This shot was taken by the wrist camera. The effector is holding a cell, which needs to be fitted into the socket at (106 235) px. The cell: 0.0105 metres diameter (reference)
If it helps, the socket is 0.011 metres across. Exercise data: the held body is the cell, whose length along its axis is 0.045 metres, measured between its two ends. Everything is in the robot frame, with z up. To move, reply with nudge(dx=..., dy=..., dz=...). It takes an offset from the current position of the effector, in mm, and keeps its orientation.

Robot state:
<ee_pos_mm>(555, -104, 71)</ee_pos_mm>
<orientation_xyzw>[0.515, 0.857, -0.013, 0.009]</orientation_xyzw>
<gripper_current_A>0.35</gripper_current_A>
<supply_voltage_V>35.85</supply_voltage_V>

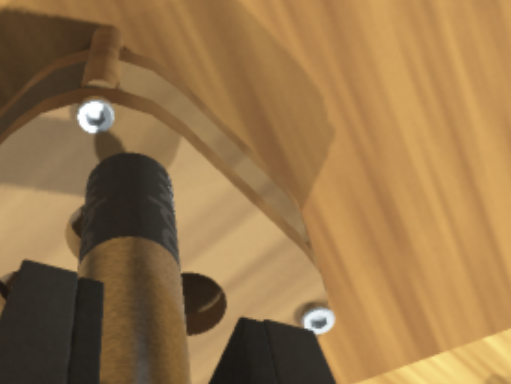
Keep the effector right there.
nudge(dx=0, dy=0, dz=0)
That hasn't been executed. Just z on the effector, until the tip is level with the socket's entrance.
nudge(dx=0, dy=0, dz=-6)
